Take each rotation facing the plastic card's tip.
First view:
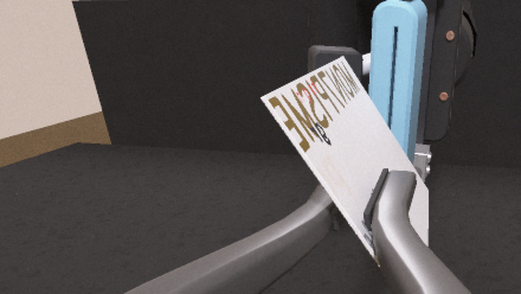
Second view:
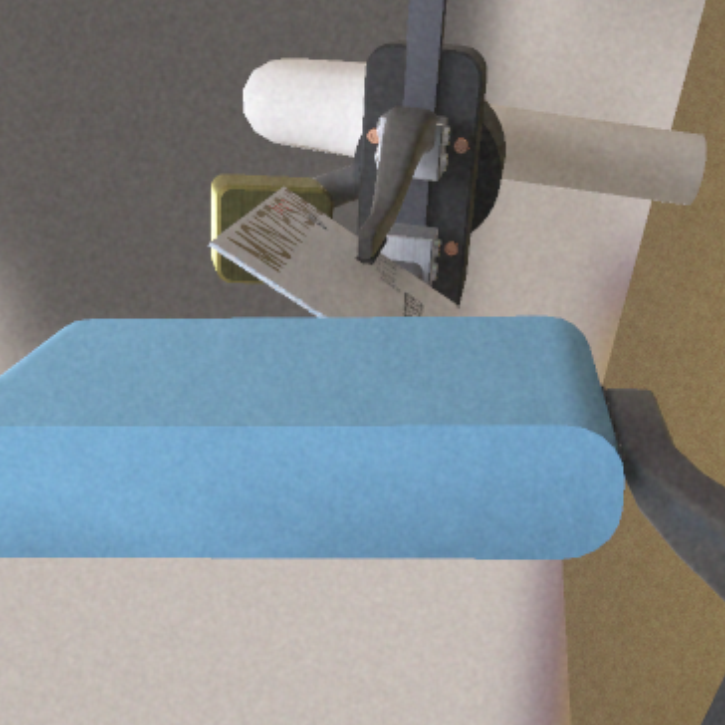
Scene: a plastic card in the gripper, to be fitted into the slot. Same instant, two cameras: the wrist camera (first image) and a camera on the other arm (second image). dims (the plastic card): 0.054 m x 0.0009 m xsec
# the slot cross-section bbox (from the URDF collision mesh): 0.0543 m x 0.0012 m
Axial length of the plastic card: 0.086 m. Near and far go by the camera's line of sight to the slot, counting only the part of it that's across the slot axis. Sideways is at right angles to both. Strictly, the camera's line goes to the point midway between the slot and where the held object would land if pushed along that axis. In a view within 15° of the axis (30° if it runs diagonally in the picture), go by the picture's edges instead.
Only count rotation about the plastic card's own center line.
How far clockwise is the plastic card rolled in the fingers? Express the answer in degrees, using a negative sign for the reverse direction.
30
